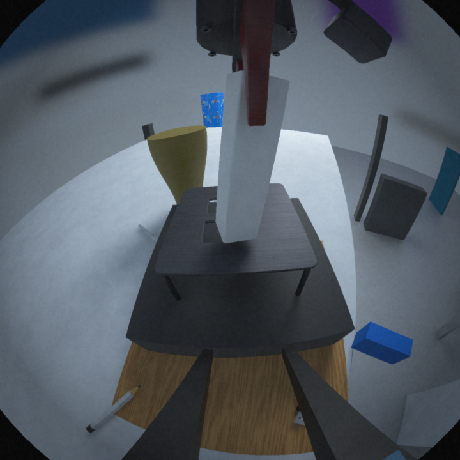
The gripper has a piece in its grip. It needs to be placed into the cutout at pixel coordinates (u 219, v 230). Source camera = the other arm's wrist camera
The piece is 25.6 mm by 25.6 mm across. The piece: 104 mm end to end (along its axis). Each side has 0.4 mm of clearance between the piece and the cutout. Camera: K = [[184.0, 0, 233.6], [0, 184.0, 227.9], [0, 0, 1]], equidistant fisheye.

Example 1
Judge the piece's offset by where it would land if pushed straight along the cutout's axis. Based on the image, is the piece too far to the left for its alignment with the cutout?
No
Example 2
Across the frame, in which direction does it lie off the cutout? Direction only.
right
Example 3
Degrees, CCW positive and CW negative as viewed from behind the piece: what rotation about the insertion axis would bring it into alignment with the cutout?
-17.1°
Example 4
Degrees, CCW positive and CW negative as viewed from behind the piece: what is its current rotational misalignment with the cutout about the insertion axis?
17.1°
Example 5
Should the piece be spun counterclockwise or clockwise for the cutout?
Clockwise
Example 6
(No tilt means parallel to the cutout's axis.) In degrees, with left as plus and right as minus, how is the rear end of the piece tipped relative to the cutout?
-9.1°
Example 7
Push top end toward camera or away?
away
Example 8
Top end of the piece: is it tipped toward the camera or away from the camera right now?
toward
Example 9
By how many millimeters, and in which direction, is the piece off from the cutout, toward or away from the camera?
10.5 mm toward the camera
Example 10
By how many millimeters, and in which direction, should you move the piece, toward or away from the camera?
10.5 mm away from the camera
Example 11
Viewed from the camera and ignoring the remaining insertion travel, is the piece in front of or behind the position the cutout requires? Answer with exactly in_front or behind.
in_front
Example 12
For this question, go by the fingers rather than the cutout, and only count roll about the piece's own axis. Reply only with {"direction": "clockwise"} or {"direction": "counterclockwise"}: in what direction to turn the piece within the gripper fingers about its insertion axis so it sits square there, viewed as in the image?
{"direction": "clockwise"}
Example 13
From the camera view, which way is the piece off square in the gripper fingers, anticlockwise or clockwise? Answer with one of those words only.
anticlockwise
